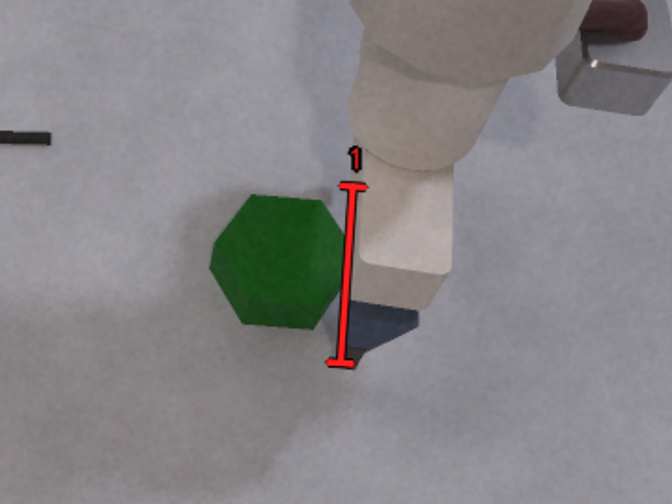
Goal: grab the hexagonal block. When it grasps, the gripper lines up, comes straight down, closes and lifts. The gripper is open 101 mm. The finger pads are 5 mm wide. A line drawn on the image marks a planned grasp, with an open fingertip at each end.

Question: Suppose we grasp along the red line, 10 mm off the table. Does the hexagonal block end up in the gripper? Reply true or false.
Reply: false
